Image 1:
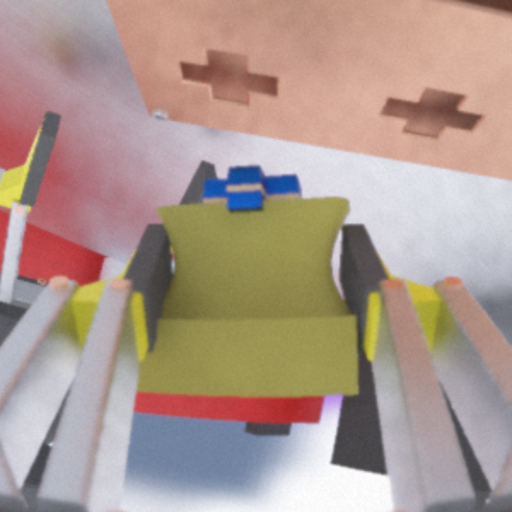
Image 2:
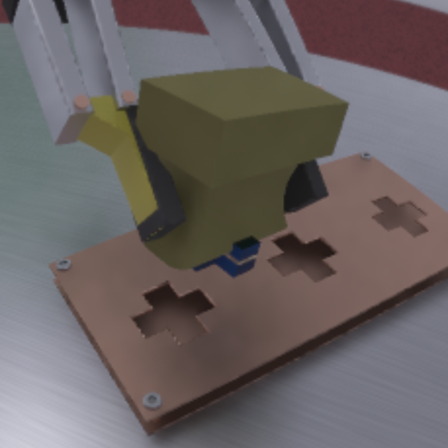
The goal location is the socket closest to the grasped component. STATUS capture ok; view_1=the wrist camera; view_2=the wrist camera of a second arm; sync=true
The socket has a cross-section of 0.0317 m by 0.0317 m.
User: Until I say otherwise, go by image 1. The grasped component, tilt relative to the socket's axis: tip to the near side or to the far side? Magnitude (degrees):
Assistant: Far side, 2°
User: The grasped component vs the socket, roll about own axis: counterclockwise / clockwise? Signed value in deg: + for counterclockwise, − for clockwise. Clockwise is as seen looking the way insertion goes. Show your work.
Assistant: Across its tip, its midline runs from (210, 184) to (297, 178)
Matched to the socket, that would run from (208, 181) to (297, 181)
So it's rolled about 10° counterclockwise
=> 10
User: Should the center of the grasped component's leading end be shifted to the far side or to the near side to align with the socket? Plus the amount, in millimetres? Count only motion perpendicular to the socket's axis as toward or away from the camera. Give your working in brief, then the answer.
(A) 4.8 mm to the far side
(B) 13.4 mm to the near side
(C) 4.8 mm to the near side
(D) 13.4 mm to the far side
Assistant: Image 1: tip at (253, 181), socket at (227, 79)
Image 2: tip at (215, 253), socket at (173, 311)
Let g be the gap along the axis, d the offset away from image 1's camera, and s the offset to the right in image 1
s ≈ 15.0 mm
In image 1 it looks 28.2 mm out along the axis: 0.87 g + 0.49 d - 0.02 s = 28.2
In image 2 it looks 20.5 mm out along the axis: 0.66 g - 0.7 d + 0.27 s = 20.5
Solving: g = 30.0 mm, d = 4.8 mm
=> C
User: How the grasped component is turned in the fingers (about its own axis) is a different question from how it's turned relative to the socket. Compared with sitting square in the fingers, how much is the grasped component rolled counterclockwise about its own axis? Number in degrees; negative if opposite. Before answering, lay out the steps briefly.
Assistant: Across its tip, its midline runs from (210, 184) to (297, 178)
Square in the fingers, that would run from (208, 181) to (297, 181)
So it's rolled about 10° counterclockwise
=> 10
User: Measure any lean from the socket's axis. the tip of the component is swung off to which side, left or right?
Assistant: left
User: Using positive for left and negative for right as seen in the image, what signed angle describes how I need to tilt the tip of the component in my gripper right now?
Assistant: -11°
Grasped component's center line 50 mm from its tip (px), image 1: (253, 346)
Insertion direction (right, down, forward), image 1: [0.19, -0.89, 0.41]
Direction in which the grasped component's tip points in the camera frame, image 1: [0.00, -0.91, 0.42]
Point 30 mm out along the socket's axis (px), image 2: (171, 256)
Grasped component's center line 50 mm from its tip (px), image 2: (244, 127)
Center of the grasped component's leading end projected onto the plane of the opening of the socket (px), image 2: (213, 308)
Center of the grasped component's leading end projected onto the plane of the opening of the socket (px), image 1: (271, 97)
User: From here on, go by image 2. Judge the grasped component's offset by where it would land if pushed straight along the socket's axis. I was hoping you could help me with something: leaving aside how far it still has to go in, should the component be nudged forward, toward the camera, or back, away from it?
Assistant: forward
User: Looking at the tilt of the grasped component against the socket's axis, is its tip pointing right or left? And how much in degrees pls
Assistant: Left, 9°
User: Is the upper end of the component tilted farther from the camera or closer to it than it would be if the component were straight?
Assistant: farther
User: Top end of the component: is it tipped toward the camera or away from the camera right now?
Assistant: away
